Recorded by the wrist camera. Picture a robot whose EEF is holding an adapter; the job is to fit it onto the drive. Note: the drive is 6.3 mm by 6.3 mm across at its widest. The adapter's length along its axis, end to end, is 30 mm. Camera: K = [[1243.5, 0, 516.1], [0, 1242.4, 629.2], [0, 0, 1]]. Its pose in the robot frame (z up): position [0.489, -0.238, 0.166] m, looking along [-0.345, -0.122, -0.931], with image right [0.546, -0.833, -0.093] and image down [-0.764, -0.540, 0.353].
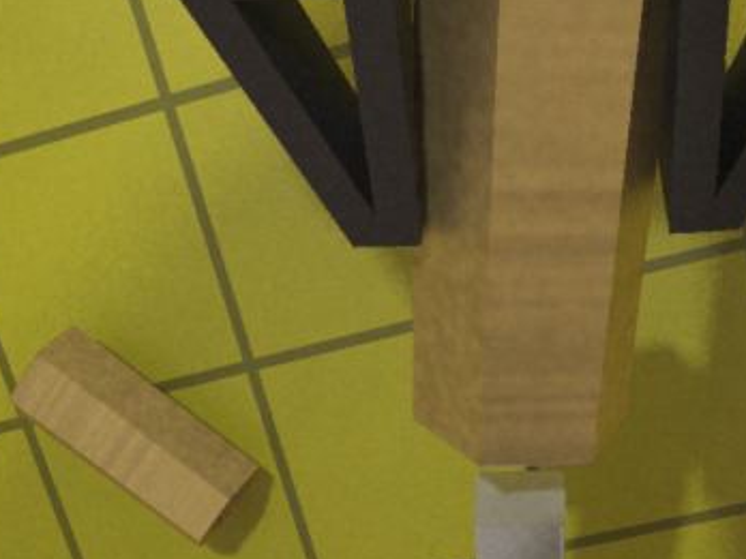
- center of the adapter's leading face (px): [520, 419]
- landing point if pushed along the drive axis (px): [520, 485]
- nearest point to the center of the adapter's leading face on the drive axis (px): [519, 432]
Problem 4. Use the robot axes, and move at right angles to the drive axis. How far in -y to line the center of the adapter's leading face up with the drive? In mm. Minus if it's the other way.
0
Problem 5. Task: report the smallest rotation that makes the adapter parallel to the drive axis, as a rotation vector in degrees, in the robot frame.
[2, -6, 3]
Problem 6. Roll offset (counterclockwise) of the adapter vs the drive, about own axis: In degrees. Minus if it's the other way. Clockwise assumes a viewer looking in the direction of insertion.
9
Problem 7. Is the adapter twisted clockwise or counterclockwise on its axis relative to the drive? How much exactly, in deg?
9 degrees counterclockwise
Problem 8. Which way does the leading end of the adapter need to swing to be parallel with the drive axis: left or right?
right
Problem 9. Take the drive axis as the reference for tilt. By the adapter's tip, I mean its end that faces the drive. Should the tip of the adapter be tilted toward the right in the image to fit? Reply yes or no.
yes
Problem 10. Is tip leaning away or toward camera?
toward
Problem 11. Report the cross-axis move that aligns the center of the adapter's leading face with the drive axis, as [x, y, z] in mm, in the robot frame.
[-0.5, -0.4, 1.4]
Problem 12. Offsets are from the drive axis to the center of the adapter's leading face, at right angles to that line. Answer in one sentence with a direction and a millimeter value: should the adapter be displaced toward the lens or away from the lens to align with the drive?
It should be displaced 2 mm toward the lens.
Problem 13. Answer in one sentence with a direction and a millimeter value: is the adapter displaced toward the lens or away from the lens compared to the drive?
It is displaced 2 mm away from the lens.
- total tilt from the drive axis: 7 degrees
